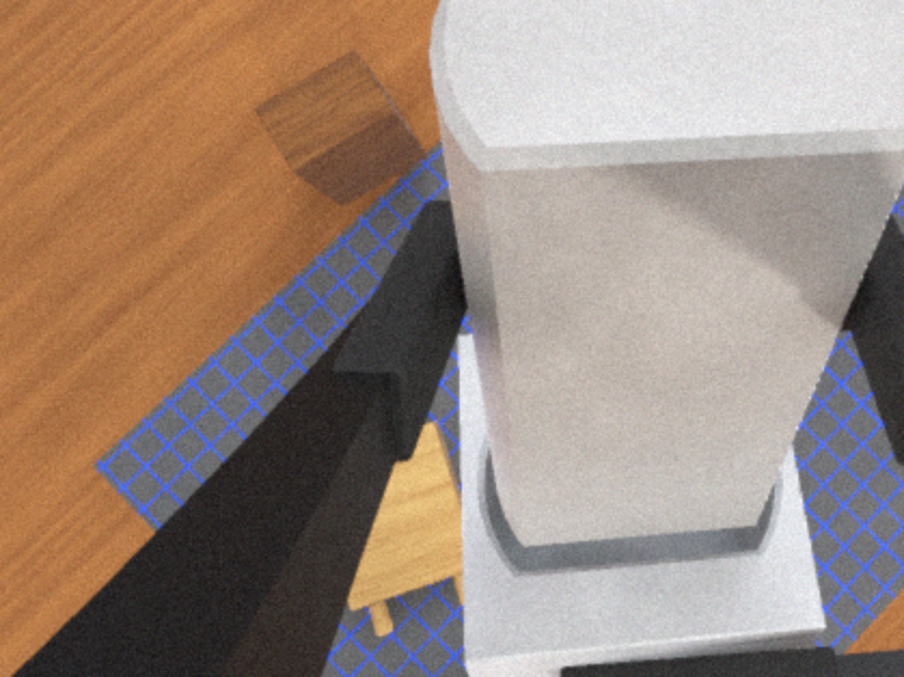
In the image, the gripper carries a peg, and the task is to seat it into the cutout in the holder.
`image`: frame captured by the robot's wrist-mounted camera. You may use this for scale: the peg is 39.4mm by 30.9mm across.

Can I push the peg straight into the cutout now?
Yes. It's lined up and straight, so slide it straight in.
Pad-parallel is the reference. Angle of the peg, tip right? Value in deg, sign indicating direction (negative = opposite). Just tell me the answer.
-3
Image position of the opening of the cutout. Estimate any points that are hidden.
(631, 471)
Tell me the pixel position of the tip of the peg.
(632, 462)
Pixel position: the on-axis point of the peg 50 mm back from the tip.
(654, 289)
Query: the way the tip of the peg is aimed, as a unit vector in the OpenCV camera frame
[-0.07, 0.53, 0.84]
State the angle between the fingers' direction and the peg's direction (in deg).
55°
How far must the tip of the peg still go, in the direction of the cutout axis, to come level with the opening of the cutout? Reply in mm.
3.3 mm
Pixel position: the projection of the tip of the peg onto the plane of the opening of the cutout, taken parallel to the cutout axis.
(631, 470)
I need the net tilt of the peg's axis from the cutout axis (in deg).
0°
